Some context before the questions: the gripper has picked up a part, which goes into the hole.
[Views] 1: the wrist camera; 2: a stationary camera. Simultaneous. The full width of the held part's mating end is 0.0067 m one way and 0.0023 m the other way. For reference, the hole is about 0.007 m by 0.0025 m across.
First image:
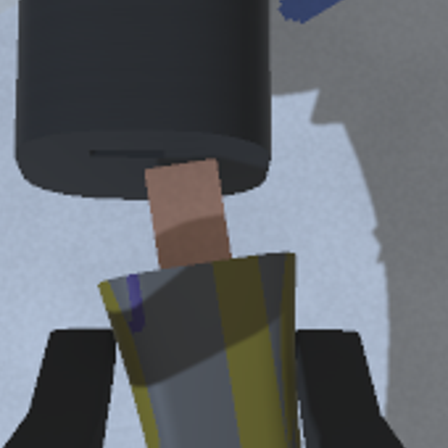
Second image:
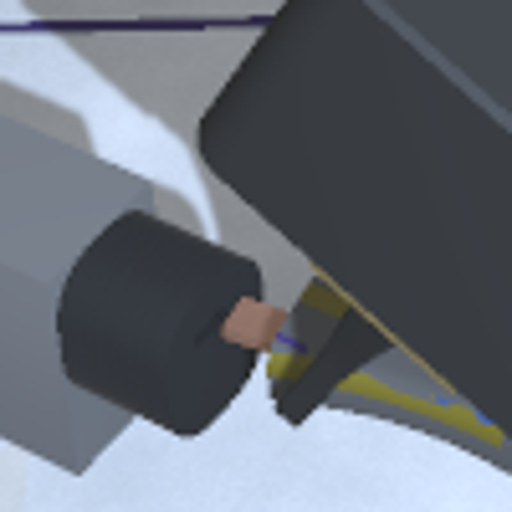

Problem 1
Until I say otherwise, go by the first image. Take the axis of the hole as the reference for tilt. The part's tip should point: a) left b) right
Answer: b
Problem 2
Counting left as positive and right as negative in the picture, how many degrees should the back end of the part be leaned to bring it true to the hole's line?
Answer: 9°
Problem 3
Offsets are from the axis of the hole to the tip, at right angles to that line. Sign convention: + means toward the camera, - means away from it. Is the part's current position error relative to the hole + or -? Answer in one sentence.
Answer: The error is -.
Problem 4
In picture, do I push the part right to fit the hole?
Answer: No
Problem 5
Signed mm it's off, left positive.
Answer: -5 mm
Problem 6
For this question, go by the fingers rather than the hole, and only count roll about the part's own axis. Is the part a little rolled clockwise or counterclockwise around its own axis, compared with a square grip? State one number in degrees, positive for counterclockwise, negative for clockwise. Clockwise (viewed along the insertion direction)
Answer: 0
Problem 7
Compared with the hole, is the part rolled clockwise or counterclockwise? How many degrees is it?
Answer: counterclockwise, 1 degree
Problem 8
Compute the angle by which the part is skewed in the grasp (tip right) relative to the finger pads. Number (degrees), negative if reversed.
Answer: -9
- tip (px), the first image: (180, 166)
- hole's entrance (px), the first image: (127, 154)
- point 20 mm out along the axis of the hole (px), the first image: (123, 371)
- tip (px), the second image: (232, 317)
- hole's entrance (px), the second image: (208, 328)
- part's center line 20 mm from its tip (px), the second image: (356, 358)
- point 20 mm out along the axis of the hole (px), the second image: (321, 380)
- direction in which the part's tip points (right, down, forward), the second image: [-0.92, -0.27, 0.27]
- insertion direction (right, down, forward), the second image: [-0.85, -0.33, 0.41]
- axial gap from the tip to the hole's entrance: 1 mm
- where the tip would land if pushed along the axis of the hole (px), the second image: (228, 315)
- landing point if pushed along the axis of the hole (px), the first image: (180, 158)
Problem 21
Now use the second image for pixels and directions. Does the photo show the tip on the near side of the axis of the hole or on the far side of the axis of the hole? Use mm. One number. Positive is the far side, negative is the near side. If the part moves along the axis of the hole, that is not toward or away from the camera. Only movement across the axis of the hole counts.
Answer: 4
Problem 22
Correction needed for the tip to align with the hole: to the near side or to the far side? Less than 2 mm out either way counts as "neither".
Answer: near side
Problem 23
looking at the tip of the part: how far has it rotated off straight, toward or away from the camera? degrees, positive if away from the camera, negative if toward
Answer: -8°
